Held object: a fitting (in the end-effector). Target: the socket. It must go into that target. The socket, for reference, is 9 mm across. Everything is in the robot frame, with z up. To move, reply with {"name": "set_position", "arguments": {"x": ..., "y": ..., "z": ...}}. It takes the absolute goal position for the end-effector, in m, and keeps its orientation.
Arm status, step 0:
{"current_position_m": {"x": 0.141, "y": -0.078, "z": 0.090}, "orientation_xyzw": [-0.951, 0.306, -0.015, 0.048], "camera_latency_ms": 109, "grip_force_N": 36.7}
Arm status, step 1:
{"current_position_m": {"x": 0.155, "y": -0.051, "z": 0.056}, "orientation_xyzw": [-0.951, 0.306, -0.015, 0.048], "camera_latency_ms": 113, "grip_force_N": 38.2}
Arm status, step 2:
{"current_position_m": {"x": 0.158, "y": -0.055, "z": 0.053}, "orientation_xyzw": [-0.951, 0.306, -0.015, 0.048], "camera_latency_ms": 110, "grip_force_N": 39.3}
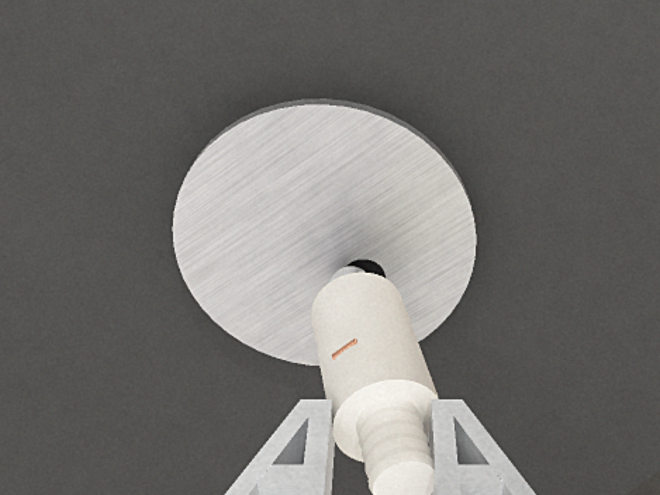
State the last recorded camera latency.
110 ms
